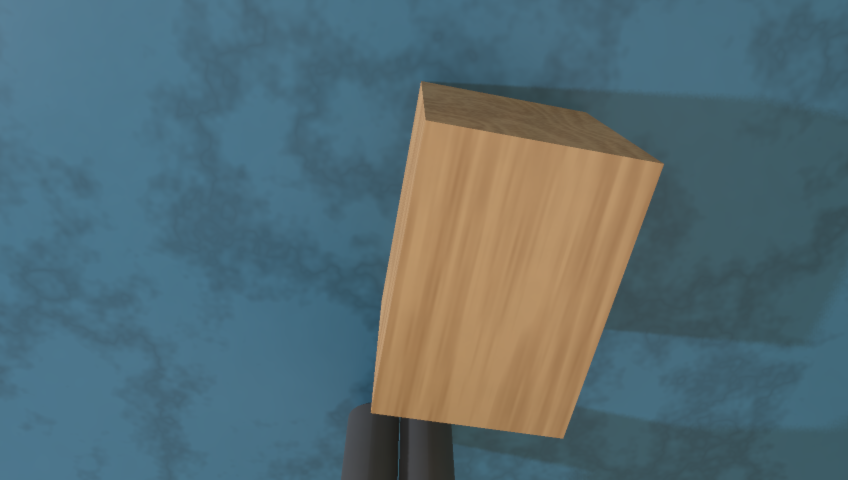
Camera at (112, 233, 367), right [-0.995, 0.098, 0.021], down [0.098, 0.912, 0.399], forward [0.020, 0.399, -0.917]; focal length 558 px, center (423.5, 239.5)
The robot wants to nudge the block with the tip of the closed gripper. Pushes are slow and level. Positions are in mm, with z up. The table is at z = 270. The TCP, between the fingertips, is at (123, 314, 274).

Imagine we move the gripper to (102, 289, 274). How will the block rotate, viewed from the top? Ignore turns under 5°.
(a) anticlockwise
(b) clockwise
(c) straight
a

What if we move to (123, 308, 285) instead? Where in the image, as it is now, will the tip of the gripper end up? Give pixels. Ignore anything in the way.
(395, 437)

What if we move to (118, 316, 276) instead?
(424, 430)

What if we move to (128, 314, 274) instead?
(374, 422)

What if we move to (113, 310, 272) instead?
(444, 397)

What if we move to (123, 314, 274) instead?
(400, 422)
